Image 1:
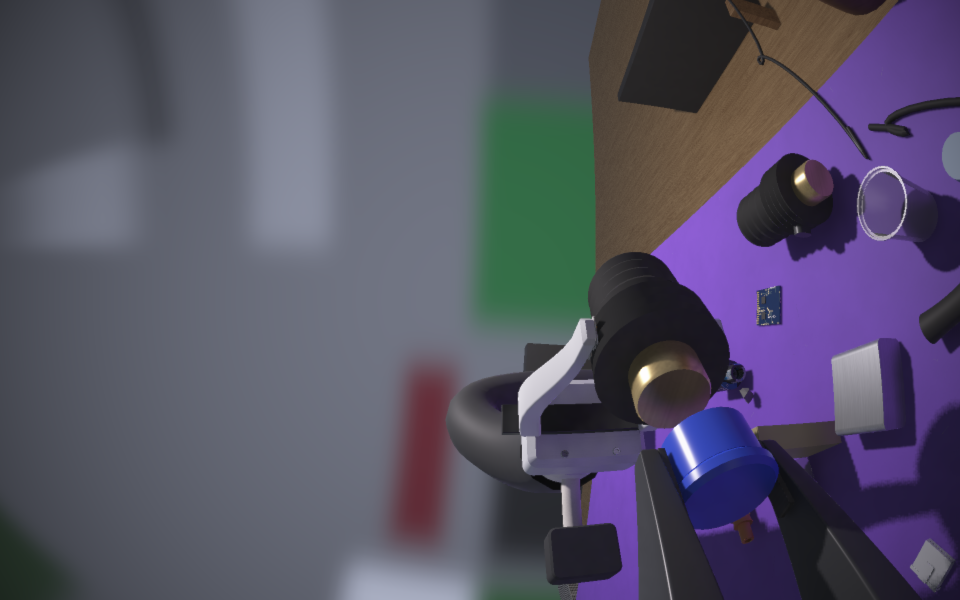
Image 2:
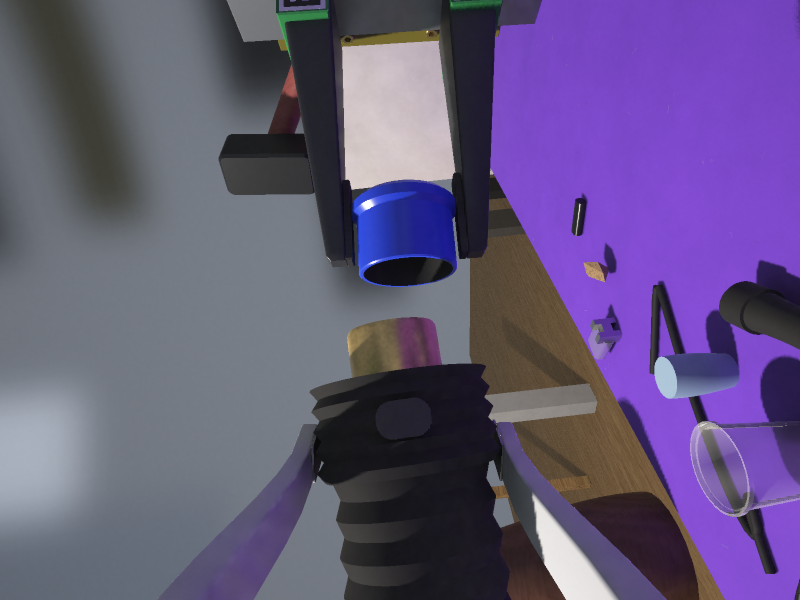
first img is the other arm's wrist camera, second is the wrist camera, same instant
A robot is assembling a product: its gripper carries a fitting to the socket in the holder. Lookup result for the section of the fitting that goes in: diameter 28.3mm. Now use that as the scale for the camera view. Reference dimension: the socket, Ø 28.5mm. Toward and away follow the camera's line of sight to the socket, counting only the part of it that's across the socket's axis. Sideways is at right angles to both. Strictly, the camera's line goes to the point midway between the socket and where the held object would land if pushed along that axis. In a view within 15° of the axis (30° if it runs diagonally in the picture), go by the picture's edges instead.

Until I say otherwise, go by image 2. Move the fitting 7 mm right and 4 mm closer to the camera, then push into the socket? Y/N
No. Swing the fitting's tail end 4° left, pivoting on its tip. Then make that move, and slide it straight in.
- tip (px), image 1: [674, 400]
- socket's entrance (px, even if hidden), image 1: [703, 442]
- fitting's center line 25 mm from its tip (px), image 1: [659, 359]
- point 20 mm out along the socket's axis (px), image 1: [685, 403]
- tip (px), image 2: [390, 328]
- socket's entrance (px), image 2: [408, 272]
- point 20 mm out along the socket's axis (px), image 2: [412, 334]
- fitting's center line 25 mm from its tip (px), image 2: [402, 407]
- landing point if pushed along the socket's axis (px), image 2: [387, 278]
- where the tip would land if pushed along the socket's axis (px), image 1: [690, 433]
